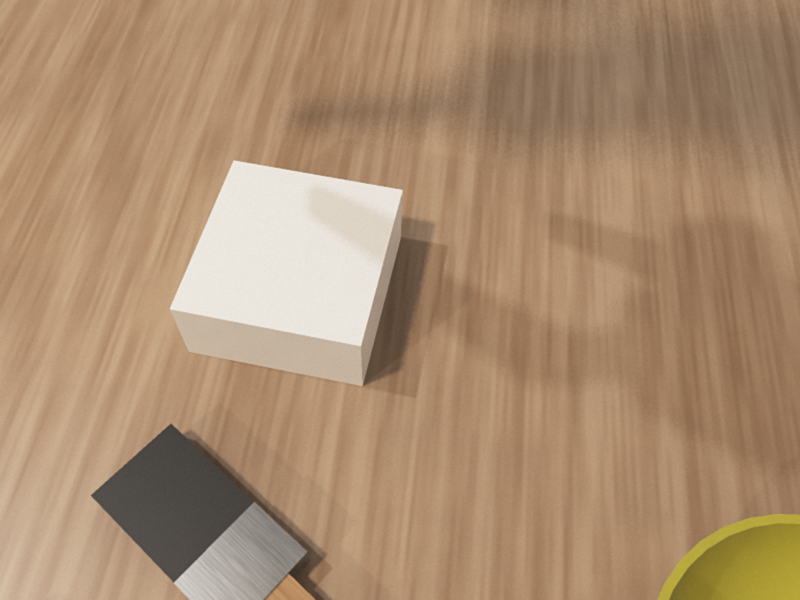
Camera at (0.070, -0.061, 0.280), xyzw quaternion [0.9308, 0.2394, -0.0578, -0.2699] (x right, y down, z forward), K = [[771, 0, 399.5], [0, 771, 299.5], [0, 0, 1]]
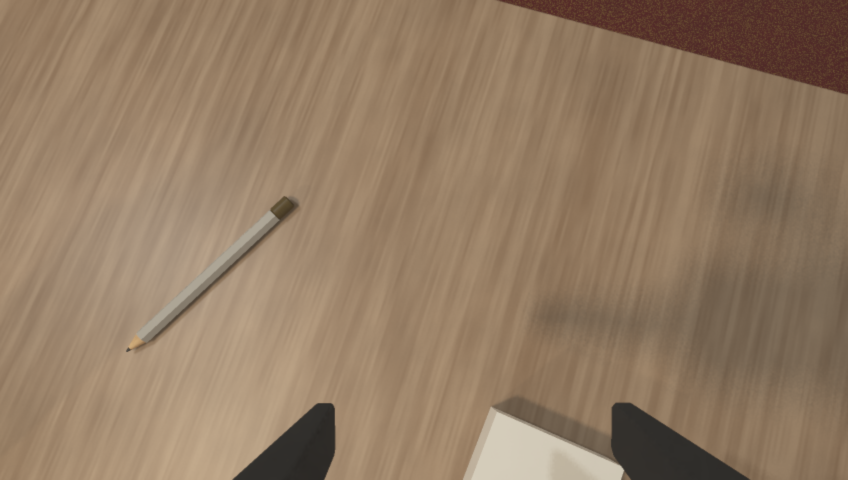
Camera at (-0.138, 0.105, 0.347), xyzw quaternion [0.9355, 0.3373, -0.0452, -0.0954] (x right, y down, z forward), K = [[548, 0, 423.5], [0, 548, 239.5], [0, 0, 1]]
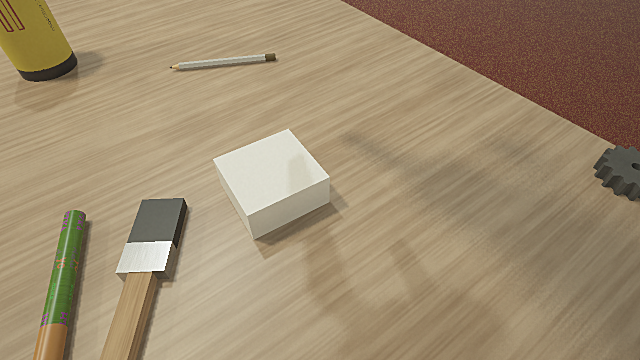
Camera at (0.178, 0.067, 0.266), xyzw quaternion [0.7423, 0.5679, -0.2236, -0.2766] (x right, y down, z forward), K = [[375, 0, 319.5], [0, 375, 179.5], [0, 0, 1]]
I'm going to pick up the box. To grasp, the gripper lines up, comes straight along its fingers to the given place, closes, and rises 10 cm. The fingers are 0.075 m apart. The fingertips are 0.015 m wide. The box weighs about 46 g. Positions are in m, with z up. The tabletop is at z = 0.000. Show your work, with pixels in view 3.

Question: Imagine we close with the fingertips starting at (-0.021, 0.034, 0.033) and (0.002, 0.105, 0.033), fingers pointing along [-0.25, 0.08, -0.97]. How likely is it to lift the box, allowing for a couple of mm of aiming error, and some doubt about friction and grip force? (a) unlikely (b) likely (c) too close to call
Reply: Open fingertips: (220, 202) and (314, 205)
Their height above the table: 0.033 m
Way in: clear.
The fingers overlap it by 0.002 m from their tips.
They meet a corner or a slope.
That's too steep for friction to hold.
Answer: a
